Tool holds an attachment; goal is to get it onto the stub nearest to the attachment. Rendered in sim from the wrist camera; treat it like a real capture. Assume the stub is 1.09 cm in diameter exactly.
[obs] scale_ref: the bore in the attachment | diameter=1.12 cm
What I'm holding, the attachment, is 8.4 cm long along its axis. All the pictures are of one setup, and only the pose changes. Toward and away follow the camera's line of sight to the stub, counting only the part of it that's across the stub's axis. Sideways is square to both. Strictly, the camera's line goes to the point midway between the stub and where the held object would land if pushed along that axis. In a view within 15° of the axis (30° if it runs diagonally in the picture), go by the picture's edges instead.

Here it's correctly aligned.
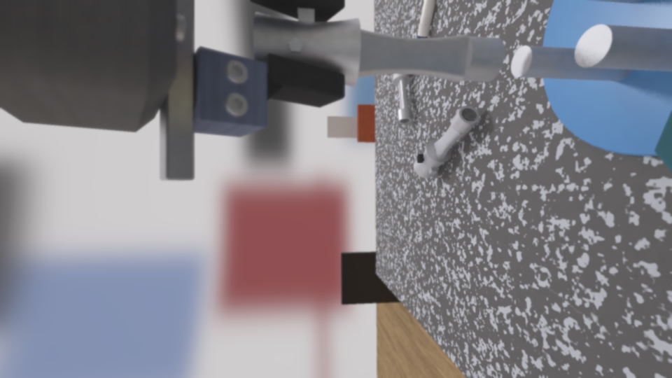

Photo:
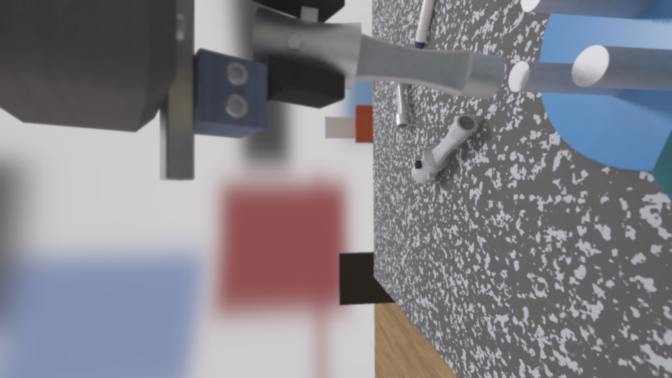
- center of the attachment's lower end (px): (492,78)
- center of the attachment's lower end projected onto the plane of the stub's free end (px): (520,79)

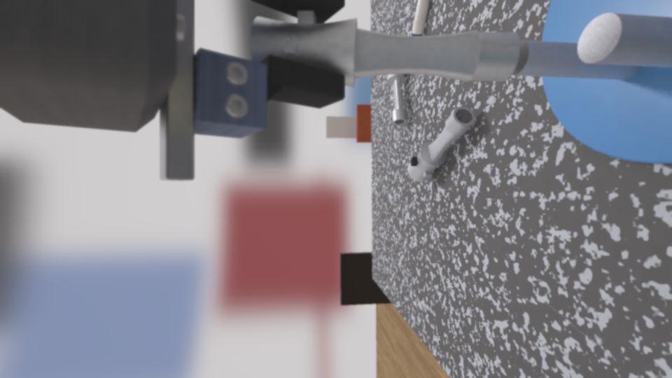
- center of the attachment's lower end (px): (508,57)
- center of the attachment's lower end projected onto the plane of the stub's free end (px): (517,58)

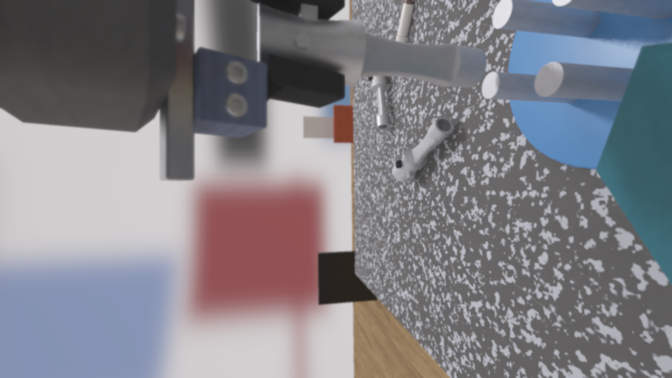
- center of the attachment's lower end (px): (473,68)
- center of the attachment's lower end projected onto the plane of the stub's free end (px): (495,70)
